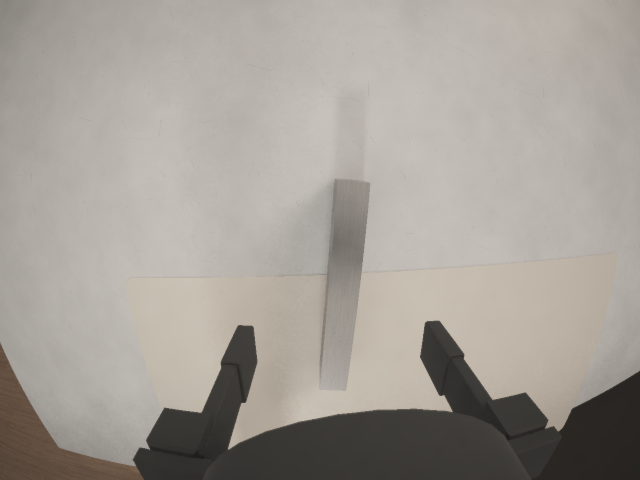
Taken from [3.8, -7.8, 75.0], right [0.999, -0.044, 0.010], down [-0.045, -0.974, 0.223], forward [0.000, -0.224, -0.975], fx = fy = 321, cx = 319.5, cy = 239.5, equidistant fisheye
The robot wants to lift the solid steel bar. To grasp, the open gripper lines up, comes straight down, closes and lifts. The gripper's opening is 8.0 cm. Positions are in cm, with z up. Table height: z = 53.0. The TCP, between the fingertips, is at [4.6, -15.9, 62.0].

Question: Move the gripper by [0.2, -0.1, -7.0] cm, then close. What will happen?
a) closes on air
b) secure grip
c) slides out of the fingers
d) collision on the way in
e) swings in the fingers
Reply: b

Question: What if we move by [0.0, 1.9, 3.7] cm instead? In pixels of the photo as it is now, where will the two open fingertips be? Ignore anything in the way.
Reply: [231, 352] and [454, 345]

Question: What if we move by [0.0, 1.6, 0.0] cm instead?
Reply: [251, 315] and [424, 311]

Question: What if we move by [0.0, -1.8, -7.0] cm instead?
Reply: [276, 314] and [390, 312]

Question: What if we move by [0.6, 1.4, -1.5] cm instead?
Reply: [268, 306] and [425, 302]

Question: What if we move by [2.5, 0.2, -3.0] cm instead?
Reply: [309, 312] and [447, 307]

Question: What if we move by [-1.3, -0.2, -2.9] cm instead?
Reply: [243, 320] and [385, 318]

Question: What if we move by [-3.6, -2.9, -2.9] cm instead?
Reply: [212, 359] and [343, 362]
